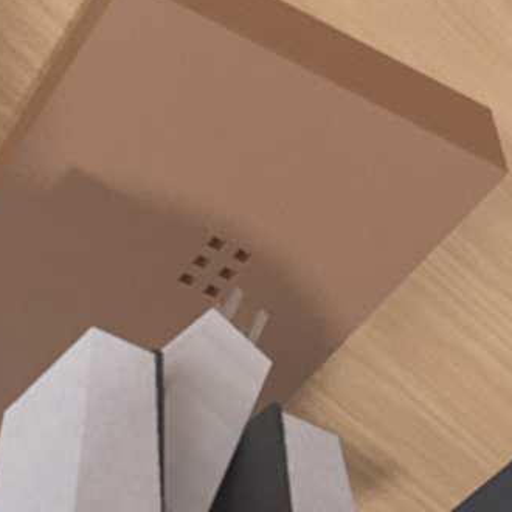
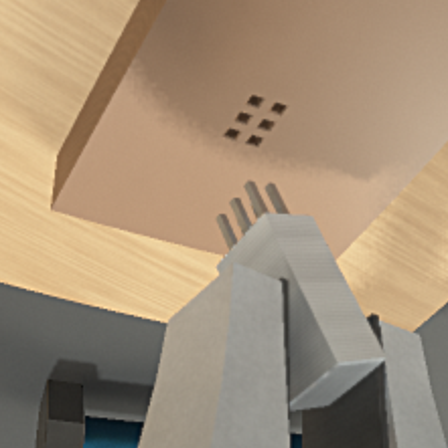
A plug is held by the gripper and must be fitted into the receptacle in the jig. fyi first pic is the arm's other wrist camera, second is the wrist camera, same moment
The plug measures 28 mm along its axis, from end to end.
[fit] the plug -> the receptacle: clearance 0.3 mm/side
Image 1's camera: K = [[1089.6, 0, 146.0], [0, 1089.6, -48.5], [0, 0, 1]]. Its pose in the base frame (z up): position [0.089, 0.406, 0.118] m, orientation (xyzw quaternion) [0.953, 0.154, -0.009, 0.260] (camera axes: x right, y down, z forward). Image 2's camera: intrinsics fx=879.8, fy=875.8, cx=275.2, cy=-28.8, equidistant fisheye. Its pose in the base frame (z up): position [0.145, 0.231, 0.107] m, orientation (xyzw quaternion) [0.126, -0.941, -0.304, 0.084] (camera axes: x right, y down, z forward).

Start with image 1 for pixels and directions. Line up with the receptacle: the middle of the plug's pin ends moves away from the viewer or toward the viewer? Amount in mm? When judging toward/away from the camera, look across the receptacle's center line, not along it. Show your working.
Image 1: leading end at (230, 318), receptacle at (214, 269)
Image 2: leading end at (244, 201), receptacle at (254, 121)
Let g be the gap along the axis, d the offset away from image 1's camera, and s the offset to the right in image 1
s ≈ 2.1 mm
In image 1 it looks 5.0 mm out along the axis: 0.72 g + 0.7 d - 0.01 s = 5.0
In image 2 it looks 10.4 mm out along the axis: 0.72 g - 0.69 d - 0.03 s = 10.4
Solving: g = 10.8 mm, d = -3.9 mm
Final answer: 3.9 mm away

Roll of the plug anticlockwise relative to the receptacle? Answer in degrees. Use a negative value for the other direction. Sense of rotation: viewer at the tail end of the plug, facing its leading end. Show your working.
Across its leading end, its midline runs from (215, 304) to (246, 333)
Matched to the receptacle, that would run from (213, 305) to (247, 331)
So it's rolled about 7° clockwise
Final answer: -7

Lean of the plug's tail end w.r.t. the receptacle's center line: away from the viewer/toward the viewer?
Toward
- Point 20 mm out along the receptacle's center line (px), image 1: (206, 413)
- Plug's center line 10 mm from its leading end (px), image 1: (198, 382)
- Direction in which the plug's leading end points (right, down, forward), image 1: [0.39, -0.36, 0.84]
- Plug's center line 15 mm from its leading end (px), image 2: (289, 295)
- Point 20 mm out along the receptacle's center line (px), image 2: (265, 239)
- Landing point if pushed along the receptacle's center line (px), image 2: (240, 141)
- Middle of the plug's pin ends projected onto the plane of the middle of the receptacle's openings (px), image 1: (233, 247)

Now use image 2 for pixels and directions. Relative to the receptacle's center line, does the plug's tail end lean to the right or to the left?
Right

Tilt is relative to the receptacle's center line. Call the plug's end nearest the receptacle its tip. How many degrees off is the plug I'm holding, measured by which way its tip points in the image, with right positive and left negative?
-17°

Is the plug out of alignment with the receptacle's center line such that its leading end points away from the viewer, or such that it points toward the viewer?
Toward

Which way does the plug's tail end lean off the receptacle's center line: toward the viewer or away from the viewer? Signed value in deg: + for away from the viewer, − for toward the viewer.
7
